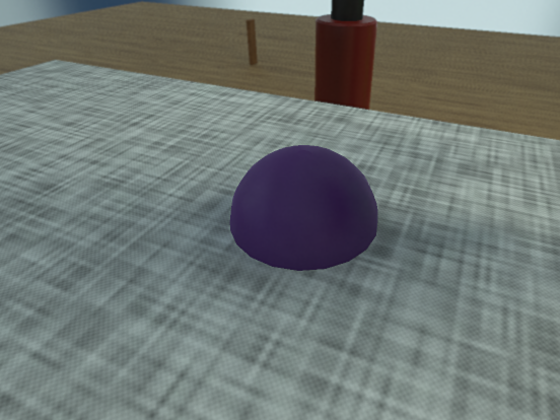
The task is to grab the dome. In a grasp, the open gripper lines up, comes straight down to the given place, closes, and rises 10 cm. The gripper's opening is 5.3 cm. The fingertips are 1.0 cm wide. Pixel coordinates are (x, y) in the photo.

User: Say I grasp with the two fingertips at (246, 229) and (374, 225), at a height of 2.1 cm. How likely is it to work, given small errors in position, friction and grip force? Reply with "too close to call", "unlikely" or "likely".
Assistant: unlikely
